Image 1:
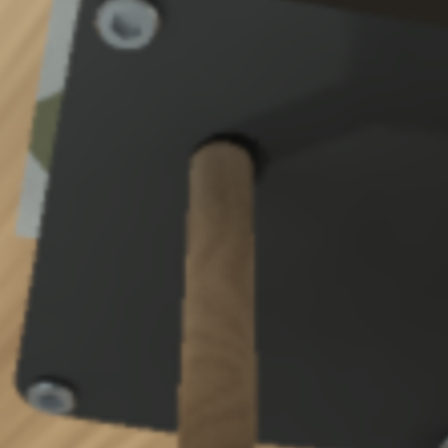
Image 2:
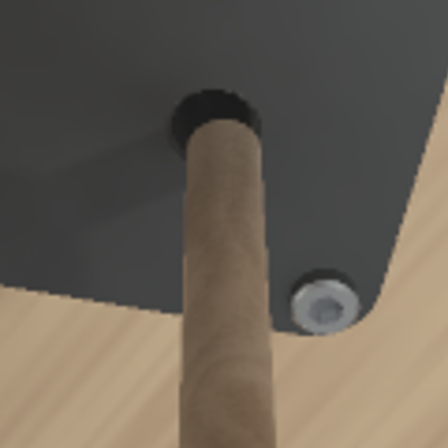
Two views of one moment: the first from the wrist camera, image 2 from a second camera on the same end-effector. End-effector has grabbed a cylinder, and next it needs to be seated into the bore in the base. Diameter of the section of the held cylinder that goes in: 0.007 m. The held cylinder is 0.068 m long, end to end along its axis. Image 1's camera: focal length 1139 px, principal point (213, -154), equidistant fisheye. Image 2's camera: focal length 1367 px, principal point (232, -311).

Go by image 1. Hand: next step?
Tilt the cylinder's rear end 3° nearer to the camera, pivoting on its leading end. Move the cylinder 1 mm to the right and 1 mm further from the camera. Then slide it straight in.

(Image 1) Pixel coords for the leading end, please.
(221, 166)

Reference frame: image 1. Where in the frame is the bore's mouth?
(230, 163)

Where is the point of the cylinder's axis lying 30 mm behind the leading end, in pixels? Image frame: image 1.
(218, 370)

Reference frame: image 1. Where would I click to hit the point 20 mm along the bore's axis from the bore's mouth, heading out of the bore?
(231, 282)

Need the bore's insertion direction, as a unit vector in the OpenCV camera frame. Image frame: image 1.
[0.01, -0.38, 0.92]

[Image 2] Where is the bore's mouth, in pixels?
(213, 128)

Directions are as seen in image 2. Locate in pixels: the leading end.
(223, 151)

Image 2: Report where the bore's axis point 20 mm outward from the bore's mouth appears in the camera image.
(211, 283)

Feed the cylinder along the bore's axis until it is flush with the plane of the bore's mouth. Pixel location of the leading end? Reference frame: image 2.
(223, 137)

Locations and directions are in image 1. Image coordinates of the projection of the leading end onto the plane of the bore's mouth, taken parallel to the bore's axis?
(221, 155)

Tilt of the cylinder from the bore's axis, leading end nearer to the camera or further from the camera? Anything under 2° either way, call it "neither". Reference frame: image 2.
further

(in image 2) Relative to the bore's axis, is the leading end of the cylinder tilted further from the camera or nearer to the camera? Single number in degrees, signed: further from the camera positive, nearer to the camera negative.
3
